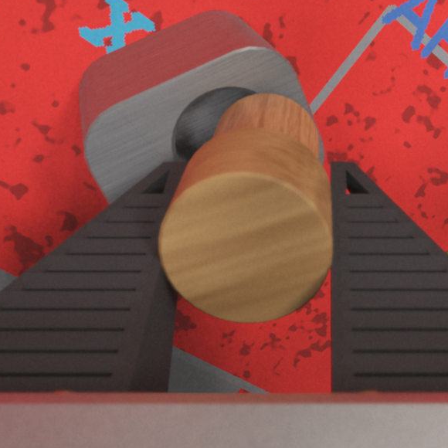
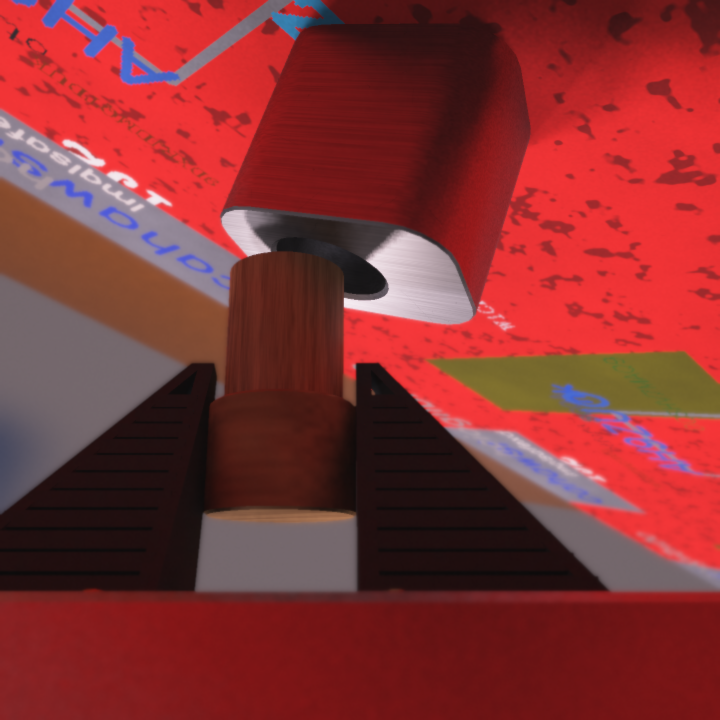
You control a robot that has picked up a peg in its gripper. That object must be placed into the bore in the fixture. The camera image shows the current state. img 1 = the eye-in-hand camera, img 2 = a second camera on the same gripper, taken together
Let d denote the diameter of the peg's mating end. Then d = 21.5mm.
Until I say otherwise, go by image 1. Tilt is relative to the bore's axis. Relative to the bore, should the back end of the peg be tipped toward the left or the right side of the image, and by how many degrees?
Toward the right side, 19 degrees
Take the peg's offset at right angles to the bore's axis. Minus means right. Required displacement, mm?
7.2 mm
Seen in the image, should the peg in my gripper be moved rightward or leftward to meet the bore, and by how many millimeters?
Leftward, 7.2 mm
